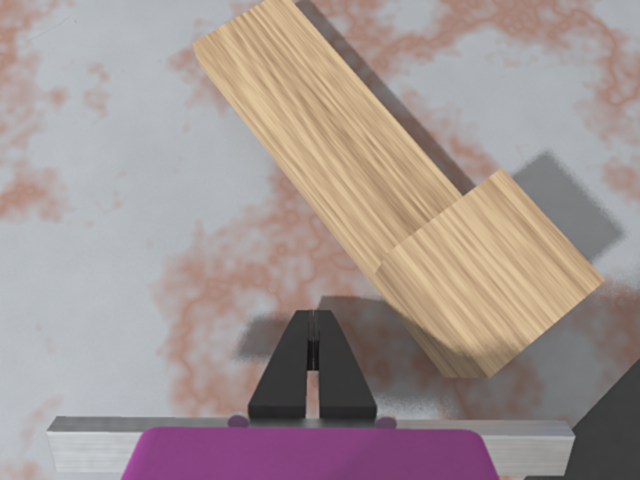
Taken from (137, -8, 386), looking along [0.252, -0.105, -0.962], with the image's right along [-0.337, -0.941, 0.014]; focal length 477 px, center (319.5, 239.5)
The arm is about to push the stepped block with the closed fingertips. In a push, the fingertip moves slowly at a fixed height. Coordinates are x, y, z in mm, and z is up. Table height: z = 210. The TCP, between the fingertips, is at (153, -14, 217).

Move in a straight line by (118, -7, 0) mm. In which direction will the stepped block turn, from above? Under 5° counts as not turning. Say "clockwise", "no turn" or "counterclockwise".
clockwise

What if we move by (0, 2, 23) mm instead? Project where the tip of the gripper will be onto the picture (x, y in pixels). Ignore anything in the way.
(306, 318)

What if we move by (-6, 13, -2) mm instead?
(284, 354)
